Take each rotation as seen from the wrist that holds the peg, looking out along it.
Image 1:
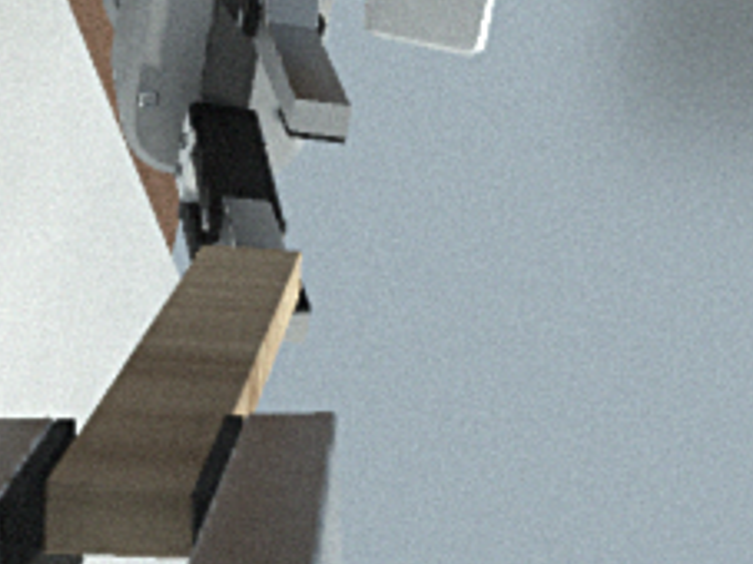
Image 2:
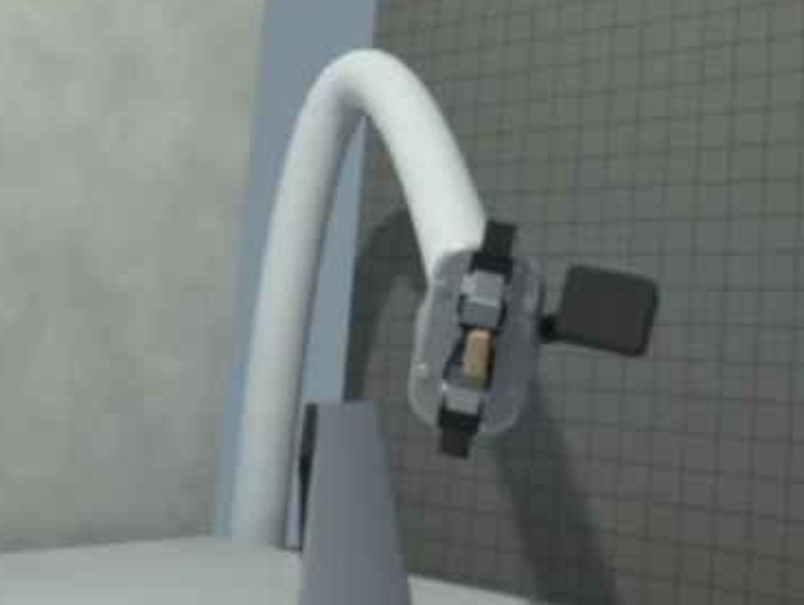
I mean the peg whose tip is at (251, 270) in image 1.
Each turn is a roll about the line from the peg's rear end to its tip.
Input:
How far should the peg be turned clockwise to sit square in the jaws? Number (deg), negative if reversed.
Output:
-4.5
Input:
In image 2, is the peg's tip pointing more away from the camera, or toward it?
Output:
Toward
